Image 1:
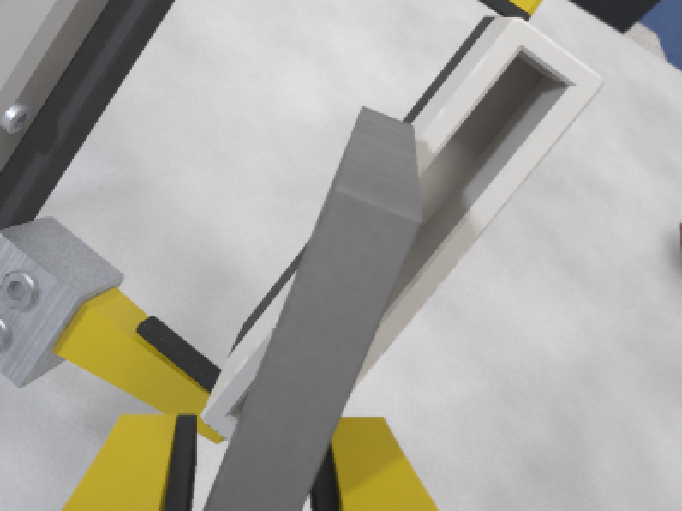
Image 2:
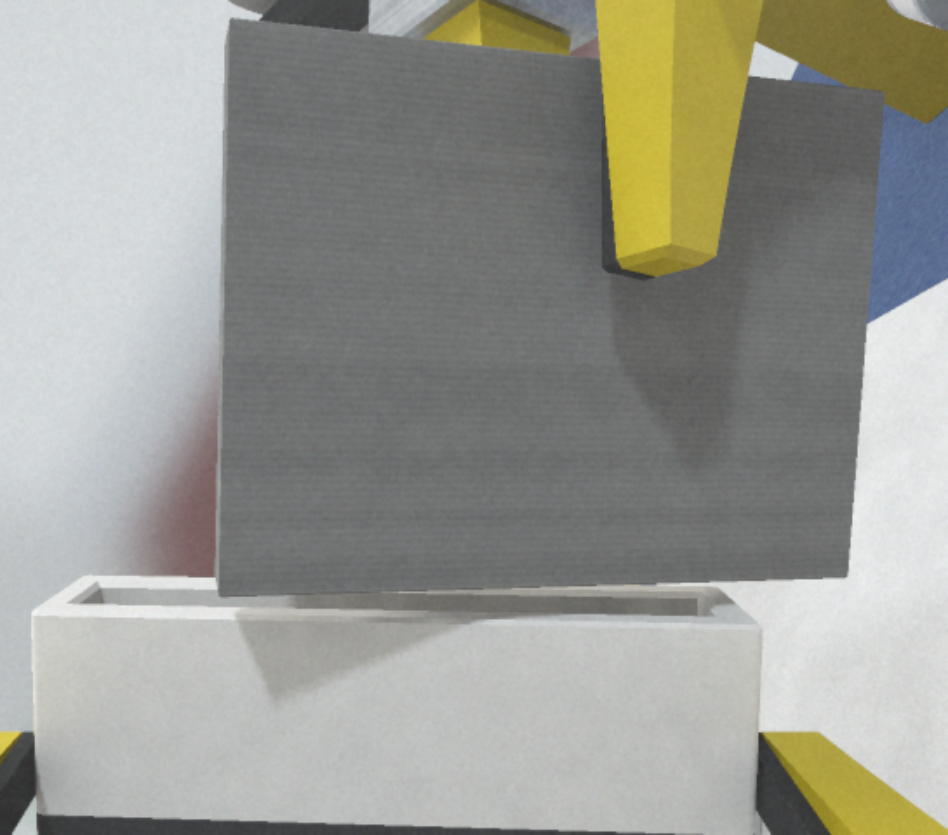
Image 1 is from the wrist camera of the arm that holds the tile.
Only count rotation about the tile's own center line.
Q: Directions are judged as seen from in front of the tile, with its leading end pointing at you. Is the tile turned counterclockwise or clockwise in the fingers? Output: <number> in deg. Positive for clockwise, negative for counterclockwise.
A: -20
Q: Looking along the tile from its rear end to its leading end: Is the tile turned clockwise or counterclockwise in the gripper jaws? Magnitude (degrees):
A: 20 degrees clockwise
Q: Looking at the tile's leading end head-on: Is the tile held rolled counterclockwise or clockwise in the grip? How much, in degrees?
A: 20 degrees counterclockwise
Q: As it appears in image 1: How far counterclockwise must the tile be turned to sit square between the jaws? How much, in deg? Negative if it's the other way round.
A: +20
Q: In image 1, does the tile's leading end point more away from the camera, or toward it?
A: Away
